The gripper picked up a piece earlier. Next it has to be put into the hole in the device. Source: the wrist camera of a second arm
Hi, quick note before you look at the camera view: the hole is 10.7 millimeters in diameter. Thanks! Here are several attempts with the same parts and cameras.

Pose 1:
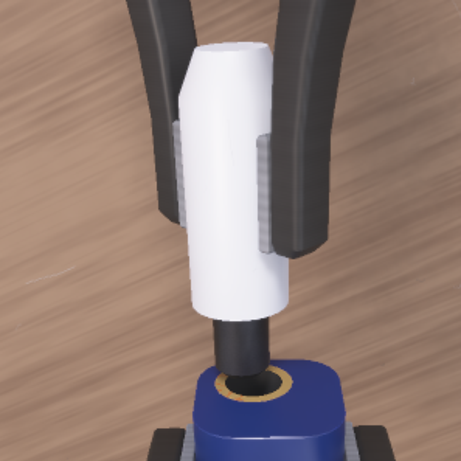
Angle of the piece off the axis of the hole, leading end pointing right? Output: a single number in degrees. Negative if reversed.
0.0

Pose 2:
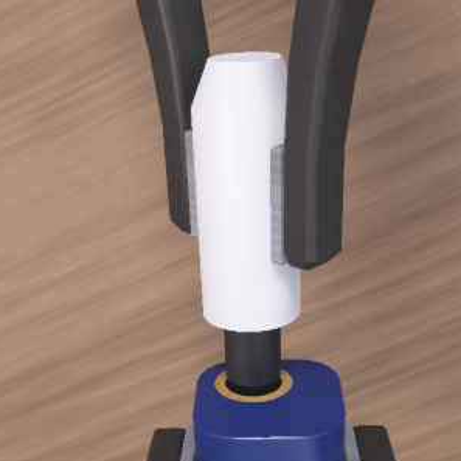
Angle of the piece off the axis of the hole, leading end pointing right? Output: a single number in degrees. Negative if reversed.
0.0

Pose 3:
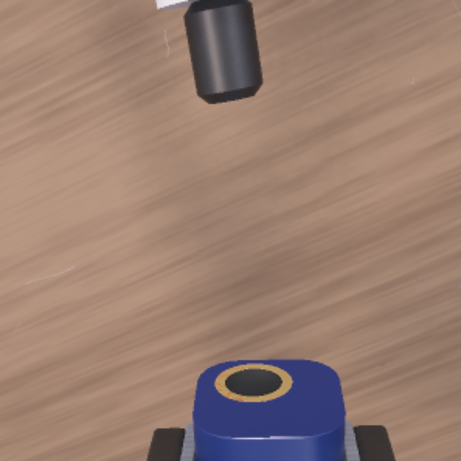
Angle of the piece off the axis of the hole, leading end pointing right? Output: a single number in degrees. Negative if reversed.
+7.5

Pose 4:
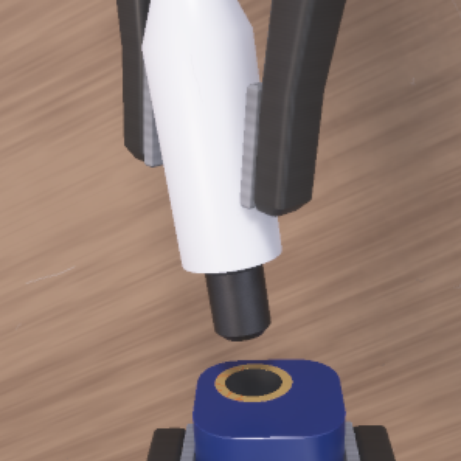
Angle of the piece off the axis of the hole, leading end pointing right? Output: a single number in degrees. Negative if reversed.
+6.7

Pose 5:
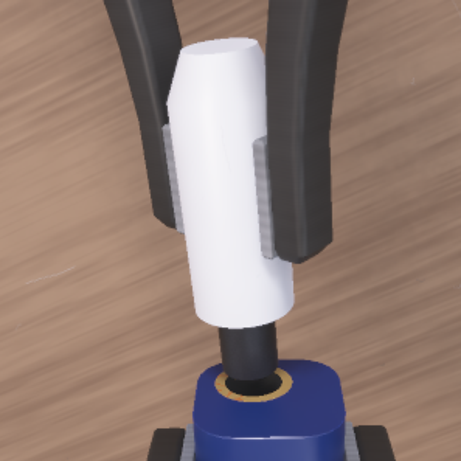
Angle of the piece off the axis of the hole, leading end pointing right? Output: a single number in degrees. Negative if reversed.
+3.4

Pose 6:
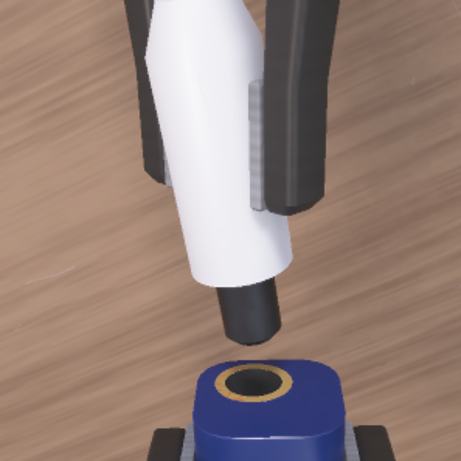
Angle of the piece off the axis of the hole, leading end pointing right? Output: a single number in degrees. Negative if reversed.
+7.5

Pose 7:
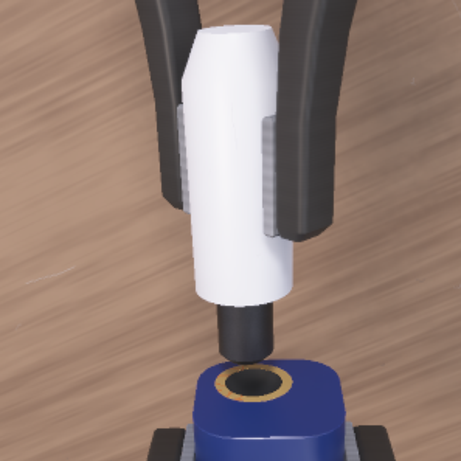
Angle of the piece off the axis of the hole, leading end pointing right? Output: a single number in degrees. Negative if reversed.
+0.2

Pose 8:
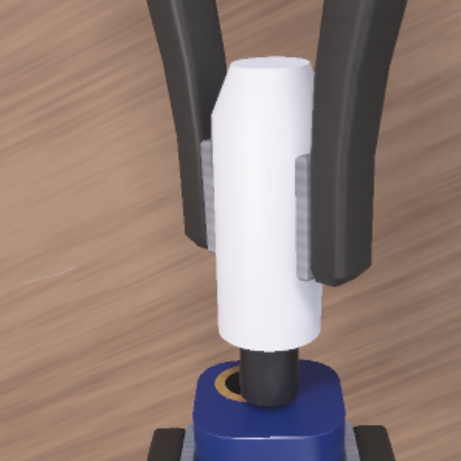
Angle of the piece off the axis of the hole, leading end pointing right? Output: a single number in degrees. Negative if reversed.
-0.9
